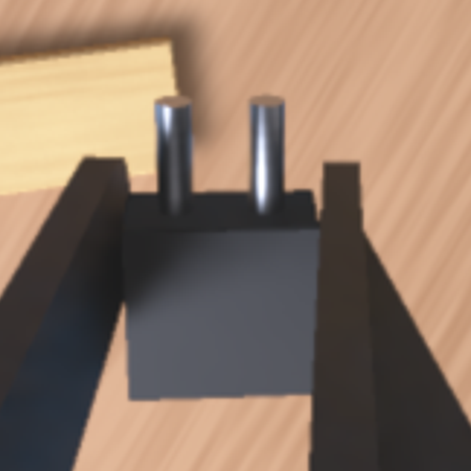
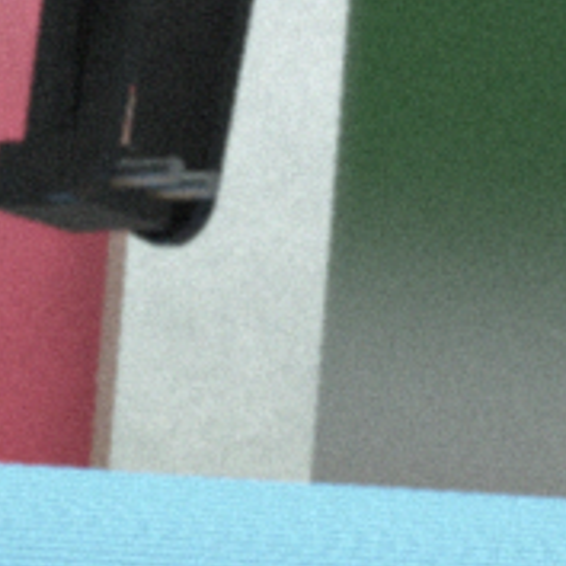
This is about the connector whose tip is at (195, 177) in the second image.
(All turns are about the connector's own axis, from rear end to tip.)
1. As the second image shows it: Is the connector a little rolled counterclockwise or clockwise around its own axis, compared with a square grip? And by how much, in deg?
Counterclockwise, 5°

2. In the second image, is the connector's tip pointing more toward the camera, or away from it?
Toward

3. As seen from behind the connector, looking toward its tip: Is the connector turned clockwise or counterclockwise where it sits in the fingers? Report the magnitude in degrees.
Clockwise, 5°
